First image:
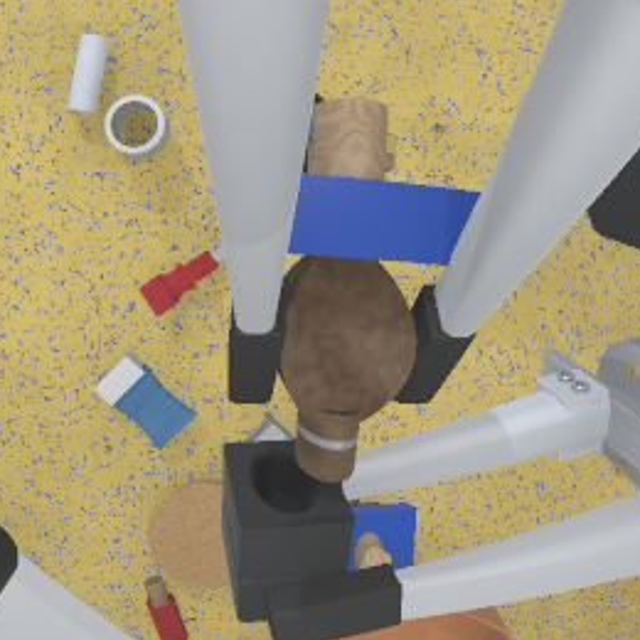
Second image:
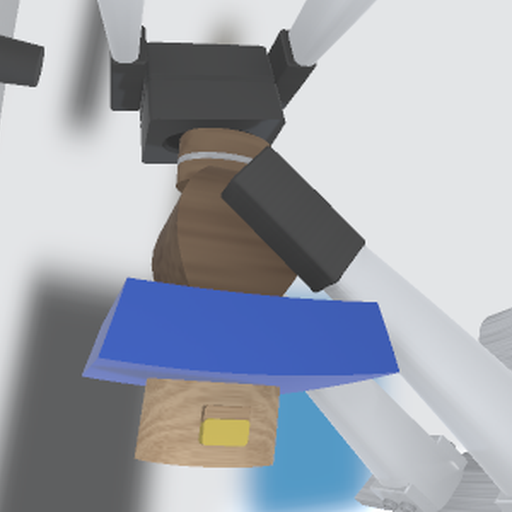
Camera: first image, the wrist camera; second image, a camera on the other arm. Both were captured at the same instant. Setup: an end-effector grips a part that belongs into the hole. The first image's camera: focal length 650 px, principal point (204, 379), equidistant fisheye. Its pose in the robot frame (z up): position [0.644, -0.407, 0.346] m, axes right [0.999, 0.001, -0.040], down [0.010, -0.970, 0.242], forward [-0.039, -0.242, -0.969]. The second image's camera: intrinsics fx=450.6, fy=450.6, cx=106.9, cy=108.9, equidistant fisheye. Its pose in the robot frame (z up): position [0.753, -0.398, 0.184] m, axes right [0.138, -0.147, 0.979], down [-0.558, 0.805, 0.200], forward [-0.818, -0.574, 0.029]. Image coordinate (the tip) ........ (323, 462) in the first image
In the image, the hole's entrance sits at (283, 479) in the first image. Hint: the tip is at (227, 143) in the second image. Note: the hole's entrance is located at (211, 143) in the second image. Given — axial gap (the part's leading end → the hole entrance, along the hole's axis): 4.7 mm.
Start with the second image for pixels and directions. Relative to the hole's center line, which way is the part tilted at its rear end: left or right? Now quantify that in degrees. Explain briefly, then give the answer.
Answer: Tip at (227, 143)
50 mm back along its center line: (218, 352)
If it were straight, that would be at (253, 352)
The difference has a component of 34.1 px left
At about 4.97 px/mm, that's 34.1 / 4.97 = 6.9 mm
Its rear end leans asin(6.9 / 50) = 8° that way, so its tip points right
Final answer: 8 degrees left

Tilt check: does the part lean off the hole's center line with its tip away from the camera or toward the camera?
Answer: away

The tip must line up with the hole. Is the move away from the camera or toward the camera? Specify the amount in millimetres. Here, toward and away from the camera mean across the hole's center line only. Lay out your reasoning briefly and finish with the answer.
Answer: The second image: tip at (227, 143), hole at (211, 143)
The first image: tip at (323, 462), hole at (283, 479)
Let g be the gap along the axis, d the offset away from the second image's camera, and s the offset to the right in the second image
s ≈ 4.2 mm
In the second image it looks 0.6 mm out along the axis: 0.88 g + 0.48 d - 0.01 s = 0.6
In the first image it looks 8.3 mm across the axis (right is positive): -0.87 d + 0.5 s = 8.3
Solving: g = 4.6 mm, d = -7.1 mm
Final answer: 7.1 mm away

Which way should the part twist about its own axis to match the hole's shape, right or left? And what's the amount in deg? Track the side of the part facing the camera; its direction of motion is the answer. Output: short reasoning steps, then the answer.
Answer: Across its tip, its midline runs from (183, 135) to (269, 151)
Matched to the hole, that would run from (183, 137) to (271, 149)
So it's rolled about 4° right
Final answer: 4 degrees left

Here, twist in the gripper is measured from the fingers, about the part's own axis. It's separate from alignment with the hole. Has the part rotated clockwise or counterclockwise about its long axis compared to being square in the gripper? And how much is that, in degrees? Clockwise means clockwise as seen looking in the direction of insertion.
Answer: 0 degrees

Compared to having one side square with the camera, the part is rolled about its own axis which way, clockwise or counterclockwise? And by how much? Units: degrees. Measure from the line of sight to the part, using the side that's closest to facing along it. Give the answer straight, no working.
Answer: 18 degrees clockwise

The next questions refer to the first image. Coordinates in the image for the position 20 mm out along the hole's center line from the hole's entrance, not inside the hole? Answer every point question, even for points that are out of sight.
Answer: (288, 394)

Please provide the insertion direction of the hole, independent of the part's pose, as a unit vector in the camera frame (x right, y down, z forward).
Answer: [0.01, 0.92, 0.39]

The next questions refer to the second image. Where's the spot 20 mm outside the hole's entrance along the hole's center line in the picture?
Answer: (220, 214)

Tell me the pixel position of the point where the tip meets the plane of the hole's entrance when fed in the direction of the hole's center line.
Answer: (225, 127)

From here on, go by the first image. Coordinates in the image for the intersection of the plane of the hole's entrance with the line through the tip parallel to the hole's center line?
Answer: (321, 481)
